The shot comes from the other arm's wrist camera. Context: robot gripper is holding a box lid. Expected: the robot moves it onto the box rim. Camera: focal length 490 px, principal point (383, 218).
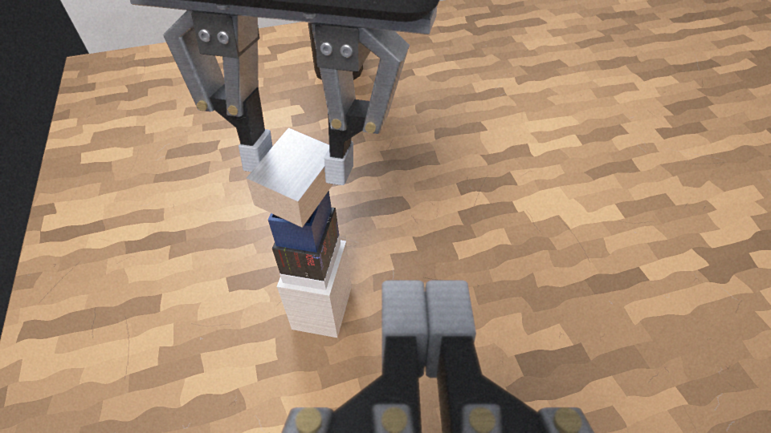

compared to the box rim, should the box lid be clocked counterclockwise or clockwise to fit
counterclockwise
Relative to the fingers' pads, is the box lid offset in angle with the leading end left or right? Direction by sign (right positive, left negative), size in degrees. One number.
-4.5
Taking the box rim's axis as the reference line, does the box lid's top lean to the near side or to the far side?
Near side
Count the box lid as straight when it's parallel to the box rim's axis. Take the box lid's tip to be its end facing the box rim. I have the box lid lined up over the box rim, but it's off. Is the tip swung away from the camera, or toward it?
Away from the camera.
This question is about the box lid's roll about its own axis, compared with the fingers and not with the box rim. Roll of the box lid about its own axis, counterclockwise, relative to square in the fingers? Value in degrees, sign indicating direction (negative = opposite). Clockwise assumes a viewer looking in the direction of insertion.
-14.5
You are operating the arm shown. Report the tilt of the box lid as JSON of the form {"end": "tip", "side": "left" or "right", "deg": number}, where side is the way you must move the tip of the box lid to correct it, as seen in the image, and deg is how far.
{"end": "tip", "side": "right", "deg": 1.9}
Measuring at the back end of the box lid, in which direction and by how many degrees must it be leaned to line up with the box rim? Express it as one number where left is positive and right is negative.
+1.9°
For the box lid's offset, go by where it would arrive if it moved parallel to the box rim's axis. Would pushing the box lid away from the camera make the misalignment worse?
No
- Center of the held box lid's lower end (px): (297, 190)
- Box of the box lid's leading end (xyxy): [254, 157, 338, 227]
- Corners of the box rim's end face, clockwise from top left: (287, 176), (327, 182), (311, 226), (267, 219)
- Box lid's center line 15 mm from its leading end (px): (294, 172)
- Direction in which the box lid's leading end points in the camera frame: [-0.05, 0.56, 0.83]
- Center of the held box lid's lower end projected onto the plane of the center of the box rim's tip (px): (300, 205)
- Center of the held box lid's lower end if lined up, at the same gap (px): (295, 185)
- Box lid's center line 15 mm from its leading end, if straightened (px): (293, 170)
